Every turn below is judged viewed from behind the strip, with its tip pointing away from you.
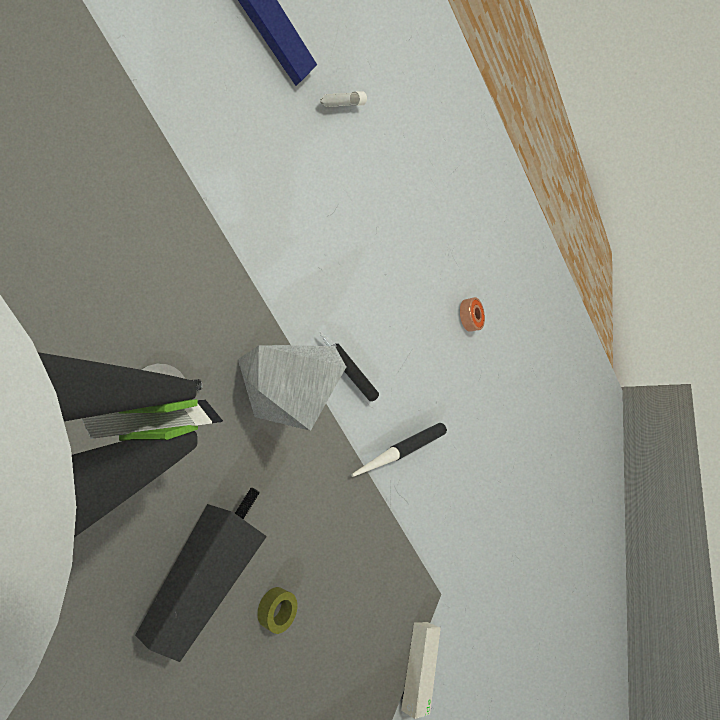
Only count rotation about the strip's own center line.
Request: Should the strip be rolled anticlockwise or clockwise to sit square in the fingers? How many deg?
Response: anticlockwise, 30°
